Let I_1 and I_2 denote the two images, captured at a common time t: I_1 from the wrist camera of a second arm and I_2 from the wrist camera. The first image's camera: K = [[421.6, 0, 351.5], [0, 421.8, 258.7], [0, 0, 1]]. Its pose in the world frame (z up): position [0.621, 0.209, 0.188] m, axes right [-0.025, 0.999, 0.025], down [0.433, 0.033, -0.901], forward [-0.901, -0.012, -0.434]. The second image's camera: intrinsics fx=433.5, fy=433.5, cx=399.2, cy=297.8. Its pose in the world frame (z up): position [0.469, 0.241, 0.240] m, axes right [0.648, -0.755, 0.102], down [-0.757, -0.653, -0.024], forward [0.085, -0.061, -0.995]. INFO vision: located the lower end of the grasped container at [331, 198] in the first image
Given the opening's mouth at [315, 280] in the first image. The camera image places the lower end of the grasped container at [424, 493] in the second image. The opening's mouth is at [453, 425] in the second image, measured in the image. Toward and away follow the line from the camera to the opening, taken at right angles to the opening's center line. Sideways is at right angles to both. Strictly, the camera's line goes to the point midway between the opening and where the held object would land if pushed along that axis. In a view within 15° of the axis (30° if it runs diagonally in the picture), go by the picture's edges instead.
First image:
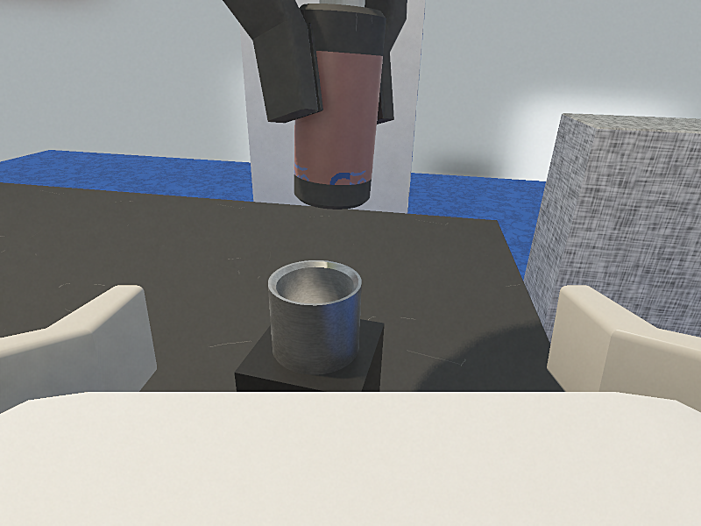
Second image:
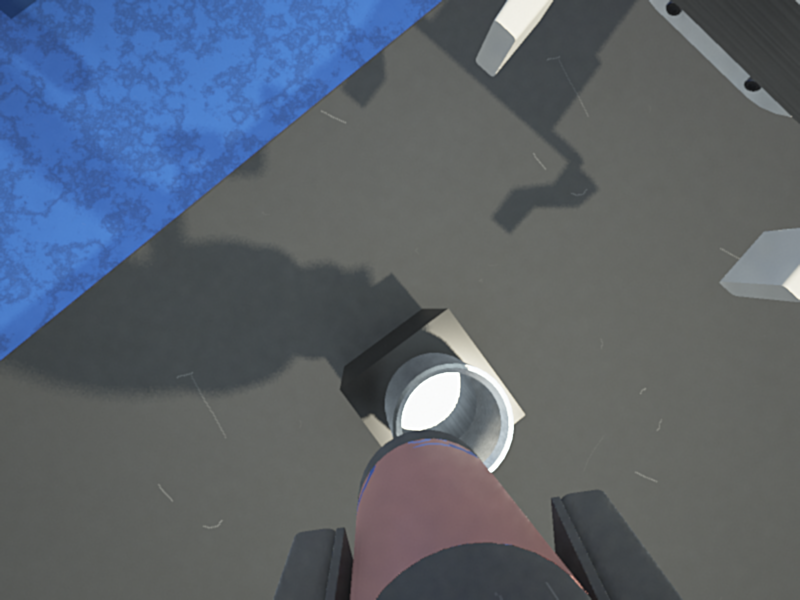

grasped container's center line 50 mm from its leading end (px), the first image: [338, 72]
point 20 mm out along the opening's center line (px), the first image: [314, 237]
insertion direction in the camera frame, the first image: [-0.02, 0.90, 0.43]
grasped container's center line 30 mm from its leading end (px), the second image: [444, 559]
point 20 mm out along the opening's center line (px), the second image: [469, 444]
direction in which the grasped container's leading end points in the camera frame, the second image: [-0.07, 0.05, 1.00]
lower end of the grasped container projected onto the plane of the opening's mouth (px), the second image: [408, 451]
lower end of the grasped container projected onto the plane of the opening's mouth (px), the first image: [331, 264]
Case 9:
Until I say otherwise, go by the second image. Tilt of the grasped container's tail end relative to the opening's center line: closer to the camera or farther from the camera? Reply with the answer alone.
closer
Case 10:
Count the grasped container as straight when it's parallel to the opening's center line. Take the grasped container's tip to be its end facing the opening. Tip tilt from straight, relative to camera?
2° away from the camera.
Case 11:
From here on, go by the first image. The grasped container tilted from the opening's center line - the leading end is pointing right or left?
left
